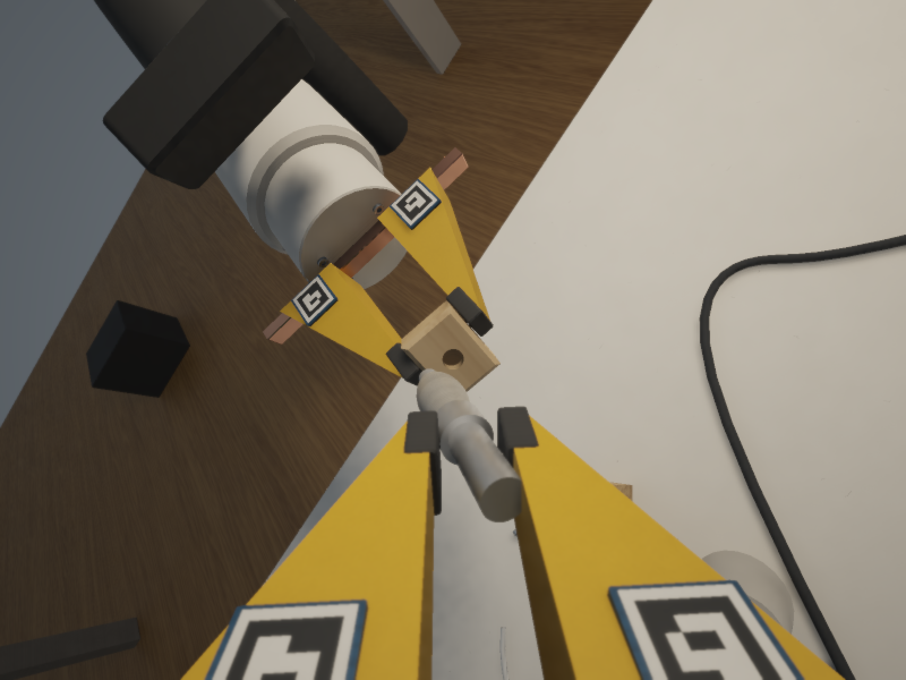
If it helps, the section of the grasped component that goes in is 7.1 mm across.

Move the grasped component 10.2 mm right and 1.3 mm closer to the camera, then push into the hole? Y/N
No. Tilt the grasped component's back end 8.9° left and 2.3° closer to the camera, pivoting on its tip. Then make that move, and slide it straight in.
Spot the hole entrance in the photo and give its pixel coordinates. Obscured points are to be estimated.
[453, 359]
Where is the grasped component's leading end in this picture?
[428, 378]
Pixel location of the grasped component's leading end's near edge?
[426, 368]
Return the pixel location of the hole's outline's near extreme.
[450, 349]
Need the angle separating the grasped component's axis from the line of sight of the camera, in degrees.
22.6
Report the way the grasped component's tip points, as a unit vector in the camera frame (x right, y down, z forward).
[-0.26, -0.24, 0.94]
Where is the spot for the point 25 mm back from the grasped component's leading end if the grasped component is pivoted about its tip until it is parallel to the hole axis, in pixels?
[432, 406]
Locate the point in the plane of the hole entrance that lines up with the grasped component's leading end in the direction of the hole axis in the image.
[427, 369]
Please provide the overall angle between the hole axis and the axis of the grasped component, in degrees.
9.2
